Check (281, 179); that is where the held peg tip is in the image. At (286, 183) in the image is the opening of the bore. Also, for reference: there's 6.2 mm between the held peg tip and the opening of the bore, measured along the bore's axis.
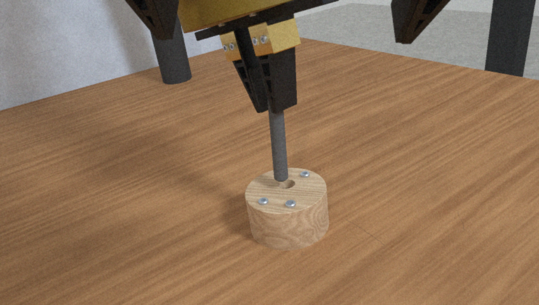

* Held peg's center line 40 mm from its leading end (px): (277, 123)
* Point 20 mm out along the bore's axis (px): (283, 158)
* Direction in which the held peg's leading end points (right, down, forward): [0.08, 0.90, 0.42]
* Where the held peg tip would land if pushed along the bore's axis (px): (282, 187)
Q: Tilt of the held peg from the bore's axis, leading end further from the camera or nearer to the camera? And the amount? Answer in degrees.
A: Nearer, 3.3°
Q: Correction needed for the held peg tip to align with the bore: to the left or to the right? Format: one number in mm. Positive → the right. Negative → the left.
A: +3.0
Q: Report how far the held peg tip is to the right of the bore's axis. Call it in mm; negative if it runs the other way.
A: -3.0
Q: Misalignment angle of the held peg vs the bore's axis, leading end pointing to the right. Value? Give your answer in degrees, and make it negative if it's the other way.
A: -2.6
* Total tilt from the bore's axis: 4.2°
